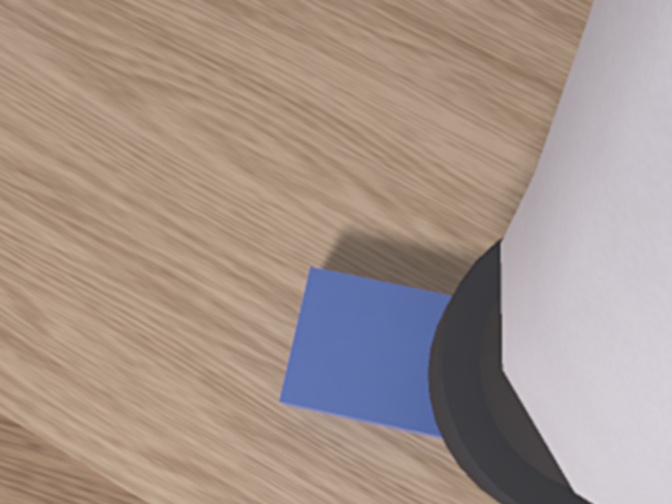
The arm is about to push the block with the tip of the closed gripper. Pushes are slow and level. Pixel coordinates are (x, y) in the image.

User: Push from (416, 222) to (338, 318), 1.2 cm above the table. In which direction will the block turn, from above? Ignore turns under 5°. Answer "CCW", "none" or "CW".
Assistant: CCW

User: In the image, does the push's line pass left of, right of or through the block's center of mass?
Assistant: Left of it

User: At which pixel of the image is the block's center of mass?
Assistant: (383, 355)

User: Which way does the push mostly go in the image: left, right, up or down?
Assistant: down
